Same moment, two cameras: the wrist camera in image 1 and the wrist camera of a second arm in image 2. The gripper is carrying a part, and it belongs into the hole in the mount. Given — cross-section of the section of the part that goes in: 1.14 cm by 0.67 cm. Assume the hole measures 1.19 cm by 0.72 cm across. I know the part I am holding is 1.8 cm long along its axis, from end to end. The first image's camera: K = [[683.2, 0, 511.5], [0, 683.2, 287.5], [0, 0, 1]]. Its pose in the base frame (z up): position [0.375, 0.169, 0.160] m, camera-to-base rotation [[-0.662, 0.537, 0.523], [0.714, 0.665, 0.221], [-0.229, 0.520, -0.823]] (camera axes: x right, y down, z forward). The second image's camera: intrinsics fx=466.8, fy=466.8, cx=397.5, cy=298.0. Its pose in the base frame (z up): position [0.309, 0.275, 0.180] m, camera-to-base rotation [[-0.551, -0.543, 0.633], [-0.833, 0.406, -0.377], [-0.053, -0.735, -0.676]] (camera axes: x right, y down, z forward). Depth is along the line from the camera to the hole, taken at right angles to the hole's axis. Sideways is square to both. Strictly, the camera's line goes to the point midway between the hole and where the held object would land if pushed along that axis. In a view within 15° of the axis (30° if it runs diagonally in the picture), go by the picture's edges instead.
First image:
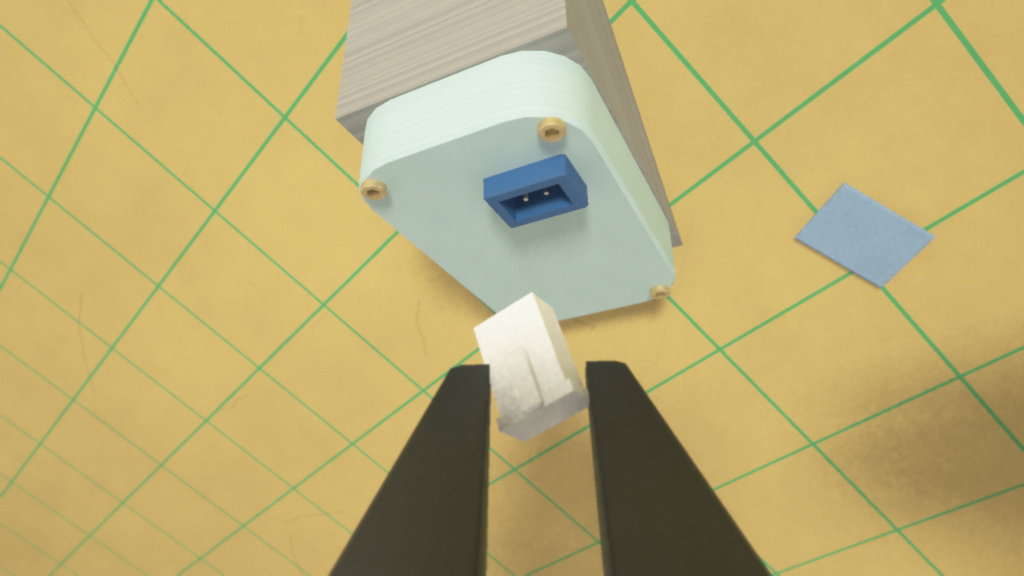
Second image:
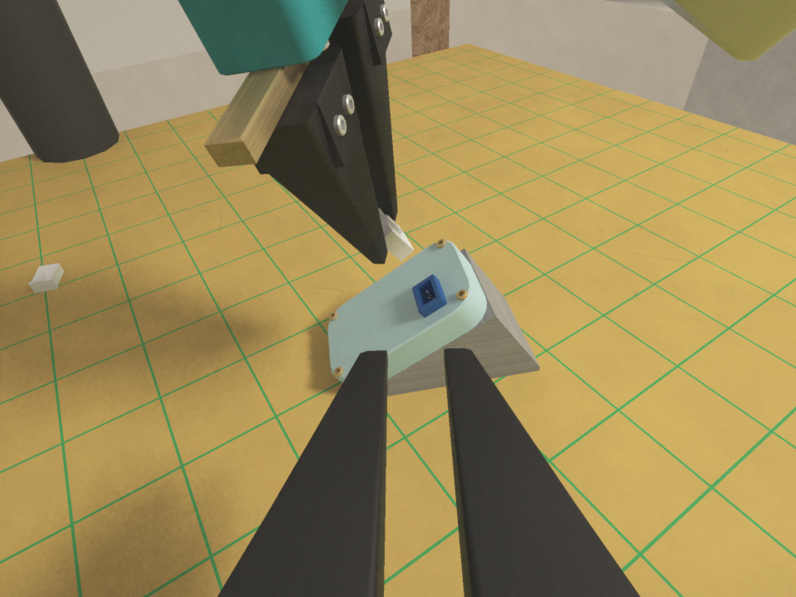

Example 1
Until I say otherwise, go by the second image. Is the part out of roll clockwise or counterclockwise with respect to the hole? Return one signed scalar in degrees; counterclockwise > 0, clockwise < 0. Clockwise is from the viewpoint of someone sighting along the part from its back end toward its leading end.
4.9
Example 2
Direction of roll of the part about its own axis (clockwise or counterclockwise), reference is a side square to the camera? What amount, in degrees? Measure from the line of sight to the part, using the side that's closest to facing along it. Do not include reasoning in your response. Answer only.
15.2° clockwise
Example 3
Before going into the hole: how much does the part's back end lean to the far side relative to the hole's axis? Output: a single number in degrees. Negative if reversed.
-16.9
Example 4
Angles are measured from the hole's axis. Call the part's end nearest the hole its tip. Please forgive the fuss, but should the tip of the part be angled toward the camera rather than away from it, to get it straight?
Yes
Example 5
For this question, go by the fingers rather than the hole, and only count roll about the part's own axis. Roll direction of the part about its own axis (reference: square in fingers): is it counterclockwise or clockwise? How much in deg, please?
30.0° counterclockwise
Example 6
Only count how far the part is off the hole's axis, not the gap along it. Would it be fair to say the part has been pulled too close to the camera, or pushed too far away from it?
pushed
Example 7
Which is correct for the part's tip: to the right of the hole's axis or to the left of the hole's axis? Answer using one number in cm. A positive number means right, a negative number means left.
0.6
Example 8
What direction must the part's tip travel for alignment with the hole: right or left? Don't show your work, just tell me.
left
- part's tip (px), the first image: (513, 316)
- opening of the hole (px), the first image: (536, 203)
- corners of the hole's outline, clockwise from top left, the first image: (498, 201), (558, 183), (573, 204), (515, 221)
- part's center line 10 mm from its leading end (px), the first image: (531, 368)
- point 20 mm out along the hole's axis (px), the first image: (539, 300)
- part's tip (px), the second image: (402, 246)
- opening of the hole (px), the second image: (425, 292)
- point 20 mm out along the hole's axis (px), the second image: (398, 265)
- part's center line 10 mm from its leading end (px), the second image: (389, 235)
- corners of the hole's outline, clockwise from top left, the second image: (416, 287), (429, 279), (436, 297), (421, 306)
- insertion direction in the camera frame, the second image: [0.58, 0.54, 0.62]
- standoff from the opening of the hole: 2.5 cm
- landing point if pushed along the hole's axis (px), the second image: (435, 281)
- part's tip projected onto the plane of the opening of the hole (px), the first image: (511, 190)
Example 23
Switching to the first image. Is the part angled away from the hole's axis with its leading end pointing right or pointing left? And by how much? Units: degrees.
15.5° left
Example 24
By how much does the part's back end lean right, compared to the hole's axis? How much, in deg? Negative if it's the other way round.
15.5
